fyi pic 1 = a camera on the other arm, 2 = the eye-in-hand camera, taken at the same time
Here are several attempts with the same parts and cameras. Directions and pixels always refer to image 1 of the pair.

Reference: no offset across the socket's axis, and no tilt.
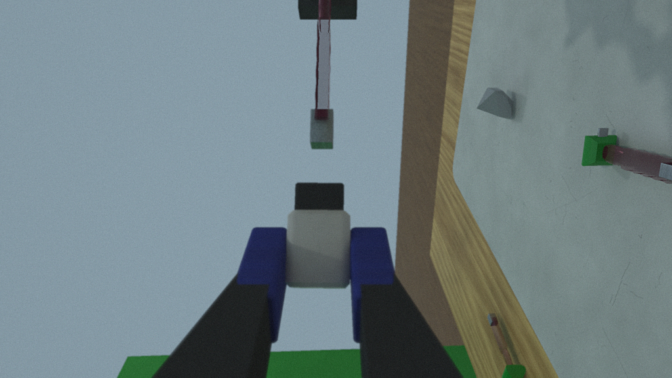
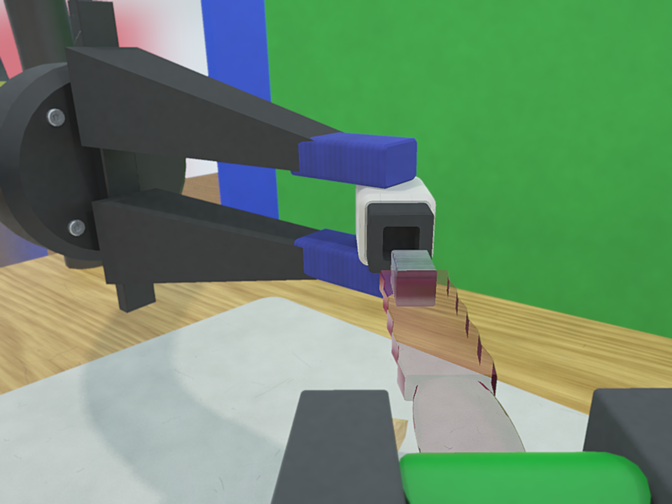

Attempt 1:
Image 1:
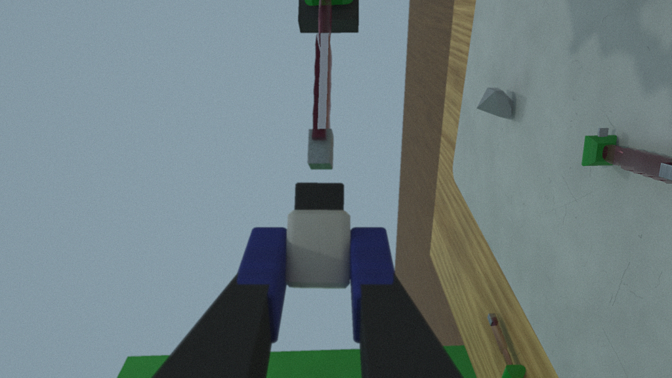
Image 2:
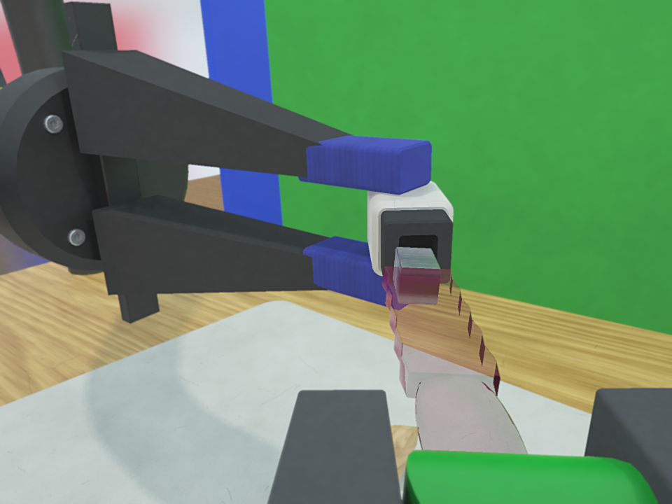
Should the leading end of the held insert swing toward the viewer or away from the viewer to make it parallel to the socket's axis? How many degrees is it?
0.4° toward
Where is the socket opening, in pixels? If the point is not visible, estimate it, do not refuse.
(320, 188)
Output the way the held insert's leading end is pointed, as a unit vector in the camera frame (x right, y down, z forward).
[-0.02, 0.97, -0.23]

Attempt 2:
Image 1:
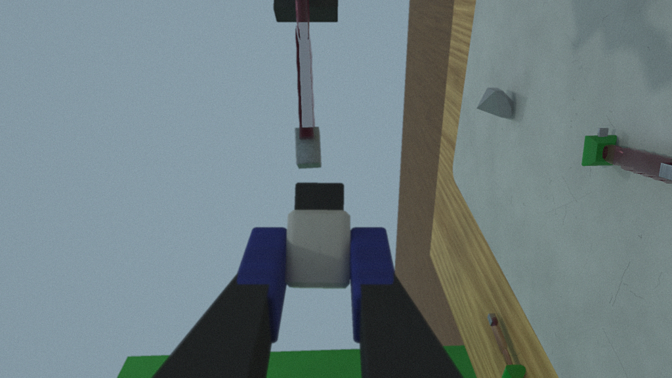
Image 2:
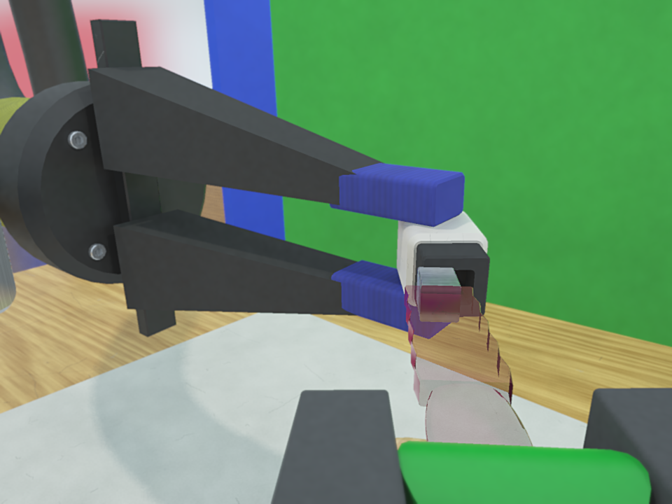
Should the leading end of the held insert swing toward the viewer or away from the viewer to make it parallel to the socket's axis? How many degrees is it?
4.3° toward
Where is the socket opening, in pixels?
(320, 188)
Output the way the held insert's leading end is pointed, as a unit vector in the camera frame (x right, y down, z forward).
[0.05, 0.99, -0.16]

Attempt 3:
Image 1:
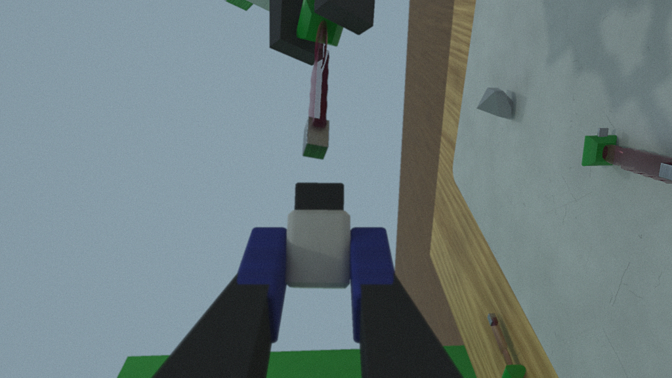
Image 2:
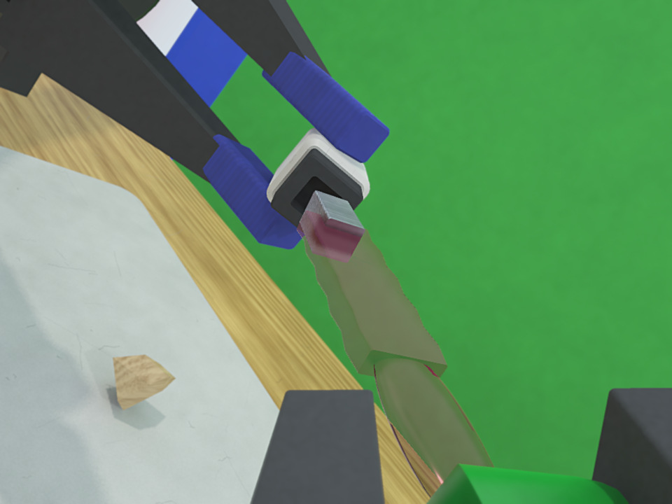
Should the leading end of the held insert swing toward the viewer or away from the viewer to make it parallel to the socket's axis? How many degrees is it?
19.4° away
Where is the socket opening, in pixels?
(320, 188)
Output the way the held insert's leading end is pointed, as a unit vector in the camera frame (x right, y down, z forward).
[-0.02, 0.84, -0.55]

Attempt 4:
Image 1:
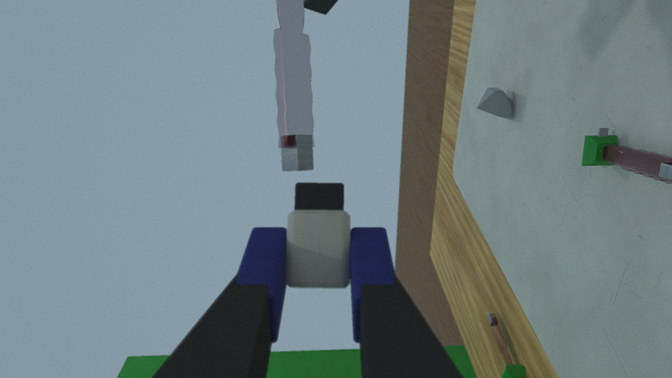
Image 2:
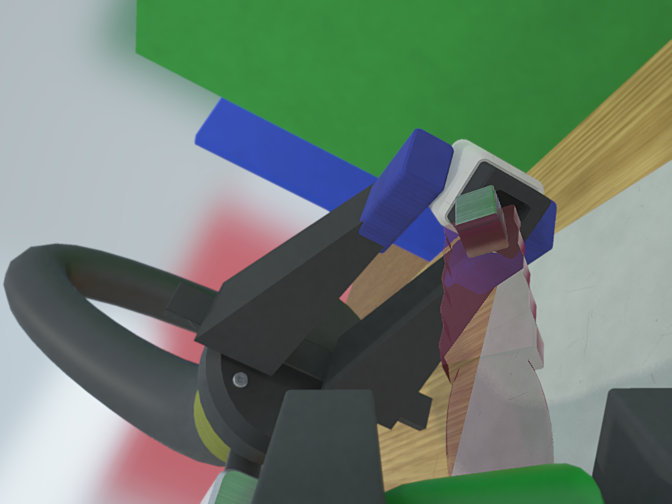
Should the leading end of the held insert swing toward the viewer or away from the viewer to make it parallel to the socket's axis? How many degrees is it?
17.5° toward
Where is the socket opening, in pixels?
(320, 188)
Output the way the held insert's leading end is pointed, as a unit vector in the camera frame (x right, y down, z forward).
[0.04, 1.00, 0.07]

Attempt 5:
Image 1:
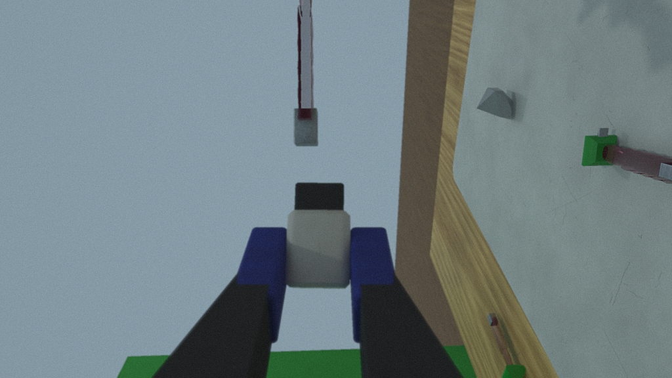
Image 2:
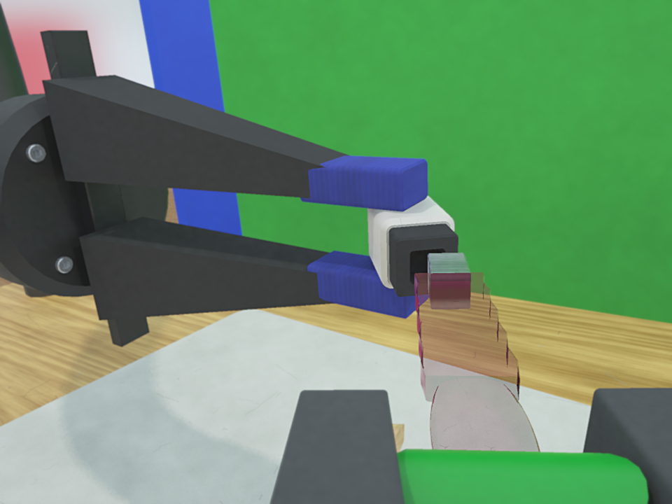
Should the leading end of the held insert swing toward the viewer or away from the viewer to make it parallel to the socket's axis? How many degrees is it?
11.9° toward
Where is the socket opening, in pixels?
(320, 188)
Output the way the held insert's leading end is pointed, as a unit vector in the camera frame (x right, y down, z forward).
[0.01, 1.00, -0.03]
